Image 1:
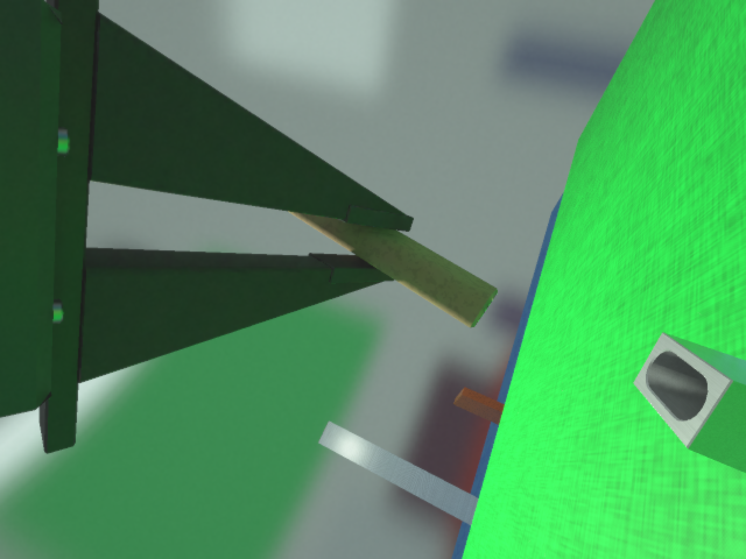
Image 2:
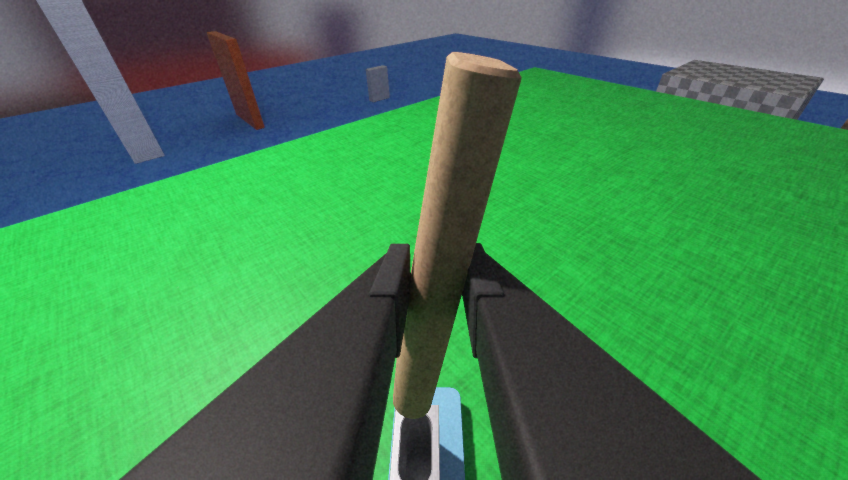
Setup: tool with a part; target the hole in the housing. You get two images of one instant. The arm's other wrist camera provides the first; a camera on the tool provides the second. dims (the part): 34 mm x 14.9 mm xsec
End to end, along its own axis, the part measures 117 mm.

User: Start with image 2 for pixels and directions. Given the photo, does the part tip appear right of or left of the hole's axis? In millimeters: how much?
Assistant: right, 2 mm
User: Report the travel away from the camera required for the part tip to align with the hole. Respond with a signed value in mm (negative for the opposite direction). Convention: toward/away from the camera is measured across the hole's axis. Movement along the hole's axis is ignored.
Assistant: 0
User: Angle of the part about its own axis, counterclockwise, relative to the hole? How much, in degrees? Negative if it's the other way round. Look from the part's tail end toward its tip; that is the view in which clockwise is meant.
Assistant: 0
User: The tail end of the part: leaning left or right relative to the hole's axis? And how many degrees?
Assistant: right, 11°
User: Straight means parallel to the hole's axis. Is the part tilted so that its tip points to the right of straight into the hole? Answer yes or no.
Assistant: no
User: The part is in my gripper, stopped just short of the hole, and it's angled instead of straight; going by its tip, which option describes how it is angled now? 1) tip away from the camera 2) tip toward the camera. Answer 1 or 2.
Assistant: 2
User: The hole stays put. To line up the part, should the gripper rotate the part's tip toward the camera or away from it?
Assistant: Rotate the tip 6° away from the camera.
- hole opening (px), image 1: (672, 381)
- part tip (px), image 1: (486, 308)
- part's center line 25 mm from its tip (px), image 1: (434, 276)
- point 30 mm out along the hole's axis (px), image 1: (584, 348)
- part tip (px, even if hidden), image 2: (412, 379)
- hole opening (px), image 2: (415, 446)
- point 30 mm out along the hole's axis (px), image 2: (413, 421)
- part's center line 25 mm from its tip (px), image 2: (422, 337)
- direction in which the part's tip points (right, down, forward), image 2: [-0.15, 0.84, 0.52]
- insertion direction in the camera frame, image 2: [0.03, 0.78, 0.63]
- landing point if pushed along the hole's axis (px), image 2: (418, 446)
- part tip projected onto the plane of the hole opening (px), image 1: (675, 378)
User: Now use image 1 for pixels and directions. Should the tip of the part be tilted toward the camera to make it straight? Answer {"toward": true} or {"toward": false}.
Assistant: {"toward": false}
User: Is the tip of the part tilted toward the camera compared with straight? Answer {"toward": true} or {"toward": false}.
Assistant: {"toward": true}
